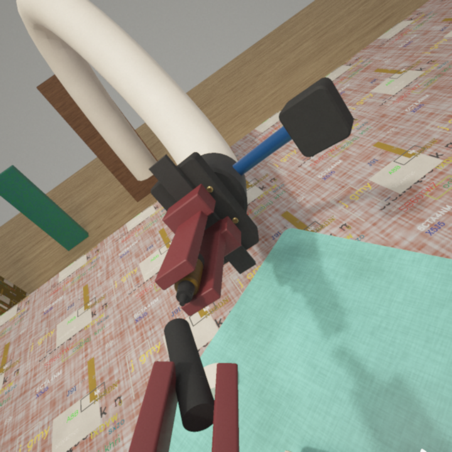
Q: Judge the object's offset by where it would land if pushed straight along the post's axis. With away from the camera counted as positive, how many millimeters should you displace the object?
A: -8.2 mm

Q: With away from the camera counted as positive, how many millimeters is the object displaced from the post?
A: 8.2 mm

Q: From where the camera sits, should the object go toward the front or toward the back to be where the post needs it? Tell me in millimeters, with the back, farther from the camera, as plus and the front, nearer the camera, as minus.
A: -8.2 mm

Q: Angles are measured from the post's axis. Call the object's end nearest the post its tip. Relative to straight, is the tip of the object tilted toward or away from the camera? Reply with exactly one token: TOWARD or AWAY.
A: AWAY

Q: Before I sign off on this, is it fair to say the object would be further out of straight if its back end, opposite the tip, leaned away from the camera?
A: No

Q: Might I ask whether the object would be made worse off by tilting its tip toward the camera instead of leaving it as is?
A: No

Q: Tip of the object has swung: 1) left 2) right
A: 1

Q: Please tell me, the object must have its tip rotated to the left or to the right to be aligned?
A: To the right.
